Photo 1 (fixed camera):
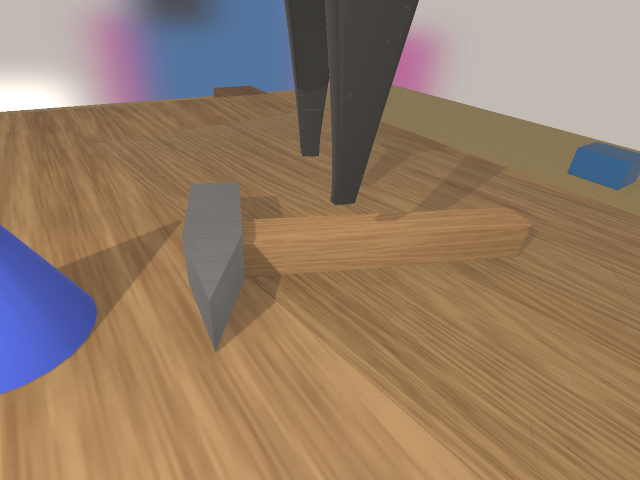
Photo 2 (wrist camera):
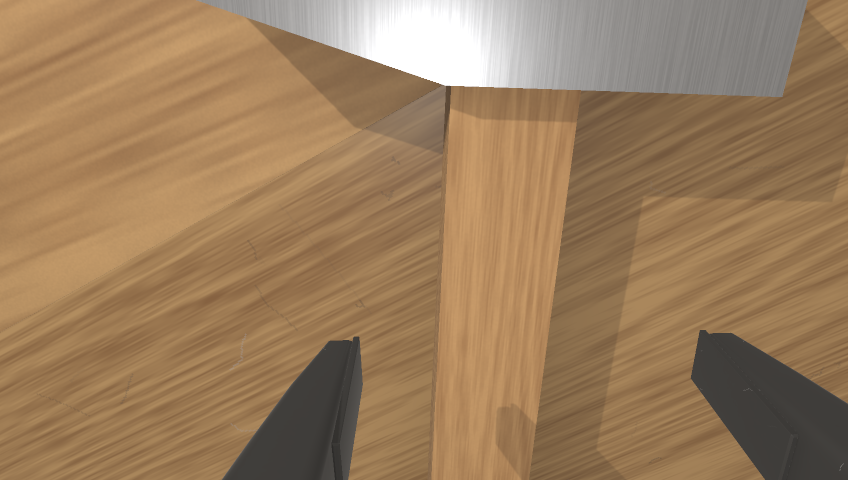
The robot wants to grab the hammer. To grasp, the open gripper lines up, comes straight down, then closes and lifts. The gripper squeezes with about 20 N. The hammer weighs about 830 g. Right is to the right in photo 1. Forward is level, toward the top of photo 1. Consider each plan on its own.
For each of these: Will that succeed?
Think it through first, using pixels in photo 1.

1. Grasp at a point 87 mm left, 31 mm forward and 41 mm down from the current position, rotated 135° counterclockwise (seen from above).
Open fingertips: (155, 226) and (226, 191)
Their height above the table: 16 mm
Way in: clear.
The fingers overlap it by 16 mm from their tips.
They meet a corner or a slope.
That's too steep for friction to hold.
Answer: No

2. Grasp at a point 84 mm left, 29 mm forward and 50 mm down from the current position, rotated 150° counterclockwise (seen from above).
Open fingertips: (172, 243) and (221, 201)
Their height above the table: 7 mm
Way in: clear.
The fingers overlap it by 25 mm from their tips.
They meet a corner or a slope.
That's too steep for friction to hold.
Answer: No
